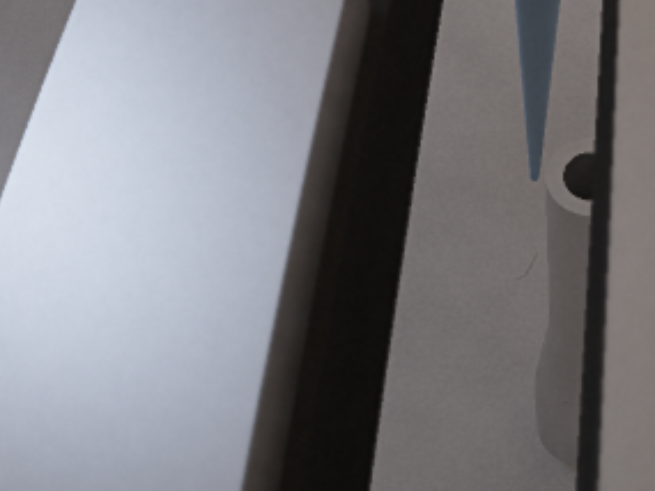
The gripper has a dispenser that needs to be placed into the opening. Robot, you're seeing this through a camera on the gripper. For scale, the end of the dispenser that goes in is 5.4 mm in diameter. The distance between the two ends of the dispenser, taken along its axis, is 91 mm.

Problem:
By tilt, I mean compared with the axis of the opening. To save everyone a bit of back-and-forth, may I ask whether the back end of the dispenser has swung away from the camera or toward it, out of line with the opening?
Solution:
Away
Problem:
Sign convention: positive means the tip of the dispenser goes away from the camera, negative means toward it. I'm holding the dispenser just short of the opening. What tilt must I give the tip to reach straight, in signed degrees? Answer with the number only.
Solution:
4
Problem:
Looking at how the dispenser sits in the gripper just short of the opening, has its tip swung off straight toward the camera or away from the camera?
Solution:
Its tip has swung 4° toward the camera.
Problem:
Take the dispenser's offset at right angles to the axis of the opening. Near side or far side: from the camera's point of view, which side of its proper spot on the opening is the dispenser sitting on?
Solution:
Near side
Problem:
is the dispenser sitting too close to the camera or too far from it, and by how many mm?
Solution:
too close to the camera, 3.9 mm
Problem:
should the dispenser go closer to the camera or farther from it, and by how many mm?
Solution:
farther from the camera, 3.9 mm
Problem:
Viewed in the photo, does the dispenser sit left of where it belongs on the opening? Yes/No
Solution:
Yes
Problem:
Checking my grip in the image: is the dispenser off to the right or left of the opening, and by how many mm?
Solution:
Left, 6.6 mm
